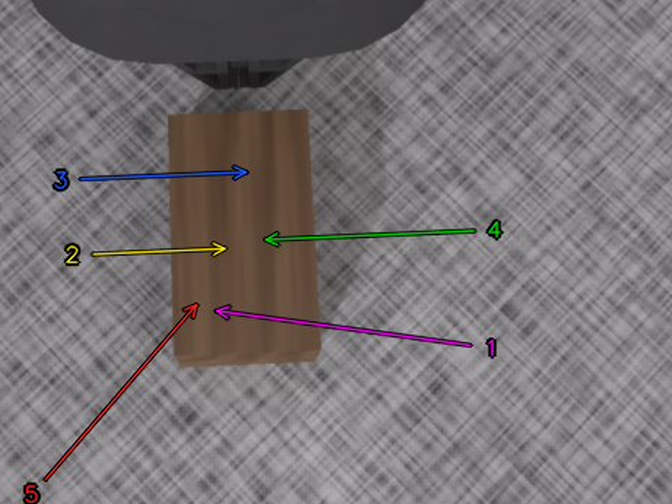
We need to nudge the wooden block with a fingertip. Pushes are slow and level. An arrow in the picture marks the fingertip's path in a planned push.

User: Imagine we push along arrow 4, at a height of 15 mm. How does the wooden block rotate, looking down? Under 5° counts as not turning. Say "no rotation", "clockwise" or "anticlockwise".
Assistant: no rotation

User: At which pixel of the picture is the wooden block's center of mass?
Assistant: [243, 241]

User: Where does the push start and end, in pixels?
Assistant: From [474, 230] to [265, 239]
